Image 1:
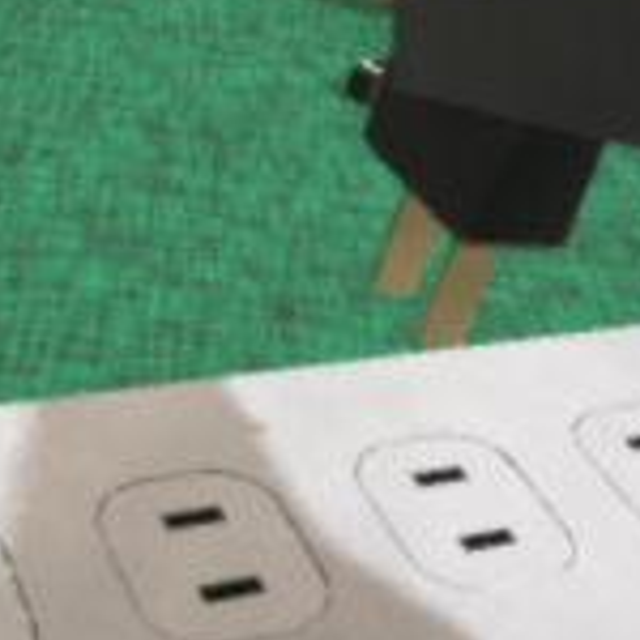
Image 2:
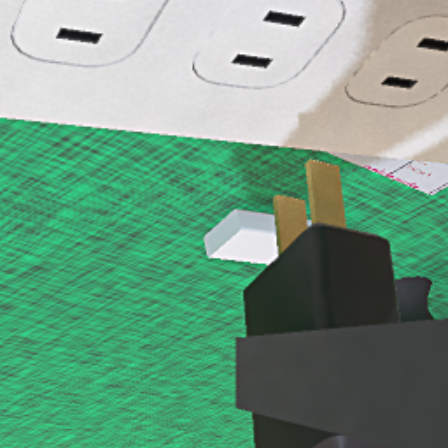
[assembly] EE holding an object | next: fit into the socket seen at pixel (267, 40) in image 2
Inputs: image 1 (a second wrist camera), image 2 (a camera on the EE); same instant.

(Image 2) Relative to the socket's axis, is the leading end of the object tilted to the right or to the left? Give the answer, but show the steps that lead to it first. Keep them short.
Leading end at (305, 181)
50 mm back along its center line: (331, 432)
If it were straight, that would be at (366, 433)
The difference has a component of 34.2 px to the left
At about 5.85 px/mm, that's 34.2 / 5.85 = 5.8 mm
Its back end leans asin(5.8 / 50) = 7° that way, so its leading end points to the right
Answer: Right
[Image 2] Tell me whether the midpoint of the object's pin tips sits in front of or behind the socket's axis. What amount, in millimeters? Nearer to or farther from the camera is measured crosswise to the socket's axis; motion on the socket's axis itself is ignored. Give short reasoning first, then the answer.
Image 2: leading end at (305, 181), socket at (267, 40)
Image 1: leading end at (413, 316), socket at (463, 507)
Let g be the gap along the axis, d the offset away from image 2's camera, and s the offset to the right in image 2
s ≈ 0.5 mm
In image 2 it looks 26.4 mm out along the axis: 0.82 g + 0.57 d = 26.4
In image 1 it looks -12.0 mm across the axis (right is positive): -0.97 d - 0.26 s = -12.0
Solving: g = 23.7 mm, d = 12.2 mm
Answer: Behind, 12.2 mm
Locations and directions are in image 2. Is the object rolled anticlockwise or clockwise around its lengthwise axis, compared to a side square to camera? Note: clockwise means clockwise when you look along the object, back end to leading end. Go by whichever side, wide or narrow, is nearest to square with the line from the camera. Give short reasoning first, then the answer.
Across its leading end, its midline runs from (290, 177) to (319, 184)
Square to the camera, that would run from (288, 183) to (321, 179)
So it's rolled about 33° clockwise
Answer: Clockwise
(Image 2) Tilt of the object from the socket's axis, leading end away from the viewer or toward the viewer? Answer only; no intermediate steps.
Away
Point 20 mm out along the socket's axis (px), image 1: (496, 377)
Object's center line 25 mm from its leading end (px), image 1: (478, 140)
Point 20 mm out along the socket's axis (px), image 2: (290, 133)
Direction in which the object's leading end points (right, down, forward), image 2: [-0.07, -0.91, 0.41]
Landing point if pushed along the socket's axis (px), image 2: (279, 76)
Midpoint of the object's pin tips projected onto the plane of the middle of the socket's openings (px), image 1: (377, 469)
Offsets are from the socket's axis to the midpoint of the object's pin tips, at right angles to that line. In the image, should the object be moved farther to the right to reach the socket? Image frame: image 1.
Yes
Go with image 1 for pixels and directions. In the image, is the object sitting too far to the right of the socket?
No
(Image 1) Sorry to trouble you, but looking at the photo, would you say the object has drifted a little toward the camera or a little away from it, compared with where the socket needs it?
away
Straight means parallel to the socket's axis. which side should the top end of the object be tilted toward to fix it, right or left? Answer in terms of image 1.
left
